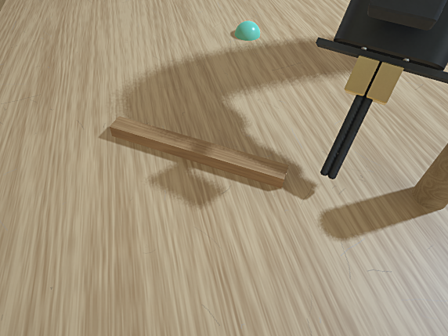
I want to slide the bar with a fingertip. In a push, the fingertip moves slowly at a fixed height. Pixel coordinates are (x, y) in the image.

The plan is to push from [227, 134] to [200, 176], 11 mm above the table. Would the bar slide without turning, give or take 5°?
No.

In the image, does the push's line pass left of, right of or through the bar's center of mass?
Right of it

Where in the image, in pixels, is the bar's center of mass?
[193, 149]

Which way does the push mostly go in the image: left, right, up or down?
down
